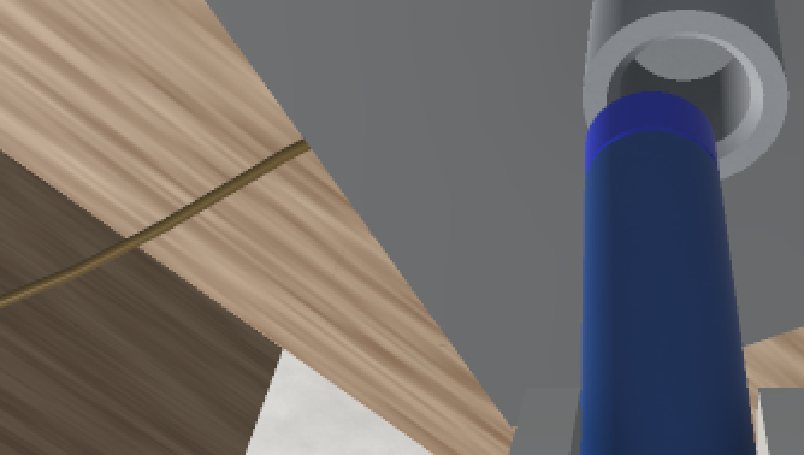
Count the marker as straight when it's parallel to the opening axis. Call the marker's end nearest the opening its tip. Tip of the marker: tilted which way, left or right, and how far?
2° to the left
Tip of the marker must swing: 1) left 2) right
2
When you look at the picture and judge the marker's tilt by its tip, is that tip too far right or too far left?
The tip is too far left.
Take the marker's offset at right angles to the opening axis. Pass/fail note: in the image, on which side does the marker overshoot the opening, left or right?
Left
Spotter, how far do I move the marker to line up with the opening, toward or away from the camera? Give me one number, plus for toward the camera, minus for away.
+2.9 mm
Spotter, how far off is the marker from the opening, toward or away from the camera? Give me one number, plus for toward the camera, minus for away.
-2.9 mm
